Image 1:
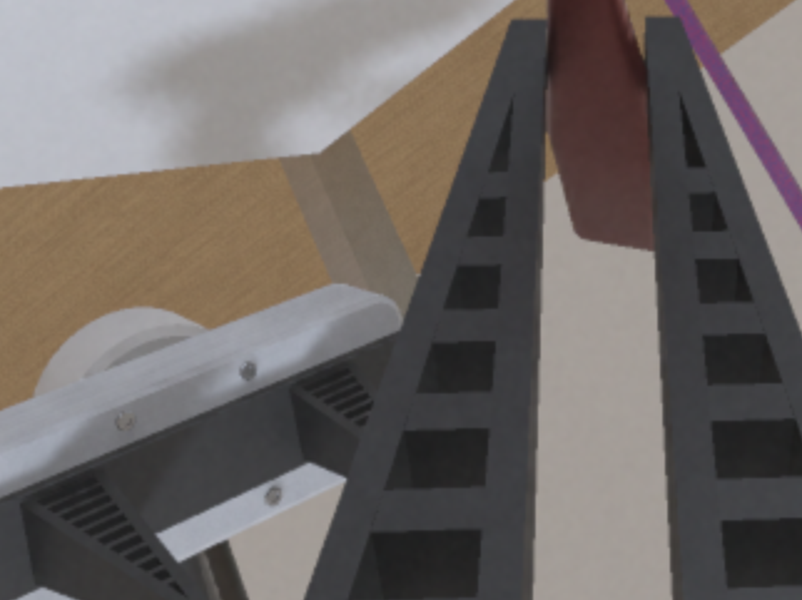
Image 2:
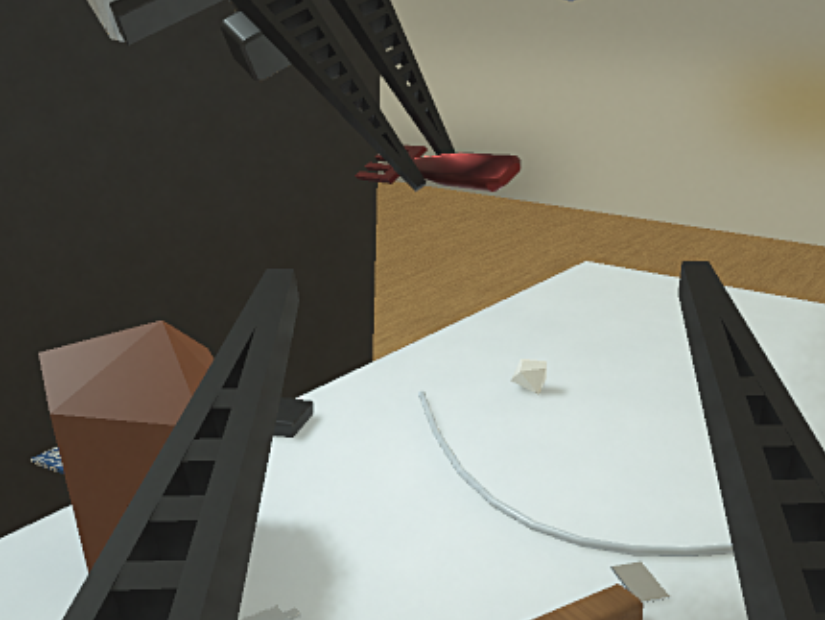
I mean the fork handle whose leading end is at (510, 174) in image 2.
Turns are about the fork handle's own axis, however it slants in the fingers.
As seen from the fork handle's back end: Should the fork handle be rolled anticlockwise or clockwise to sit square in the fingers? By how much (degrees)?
anticlockwise, 12°
